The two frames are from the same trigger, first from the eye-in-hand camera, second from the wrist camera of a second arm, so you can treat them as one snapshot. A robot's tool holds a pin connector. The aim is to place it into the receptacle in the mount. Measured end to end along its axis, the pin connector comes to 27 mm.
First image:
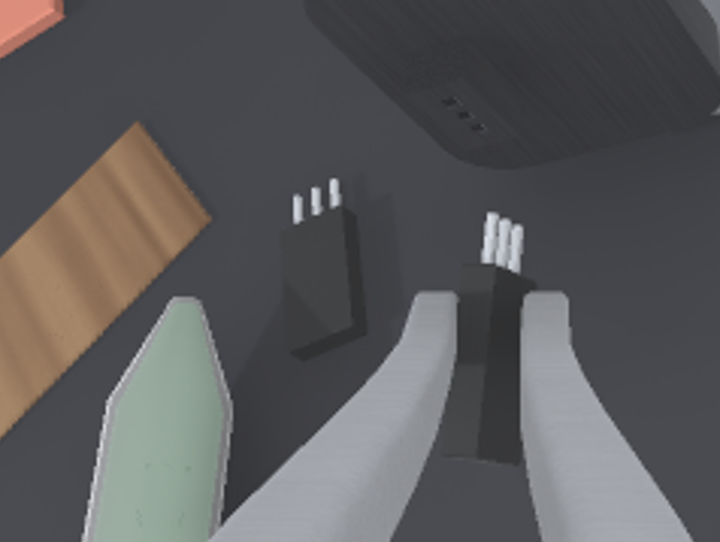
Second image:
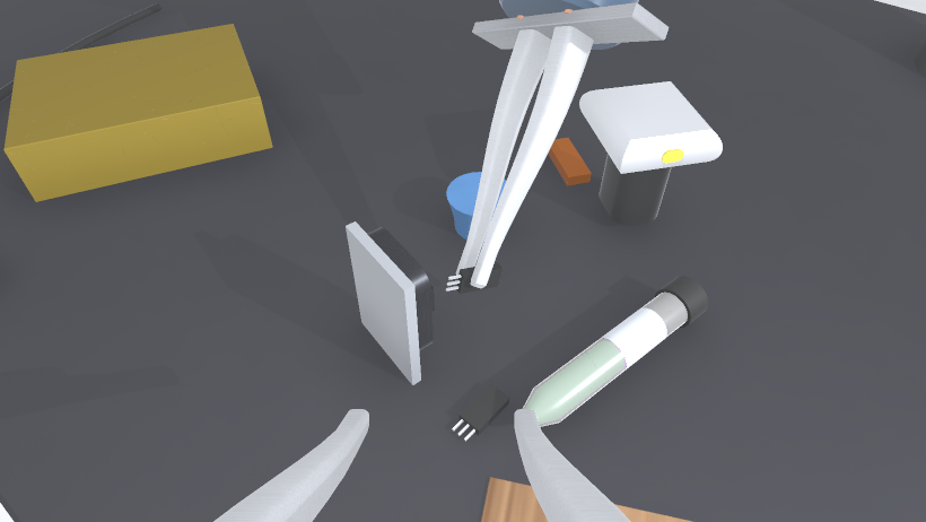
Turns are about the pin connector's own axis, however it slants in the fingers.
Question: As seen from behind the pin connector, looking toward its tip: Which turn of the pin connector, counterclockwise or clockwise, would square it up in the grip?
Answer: Clockwise
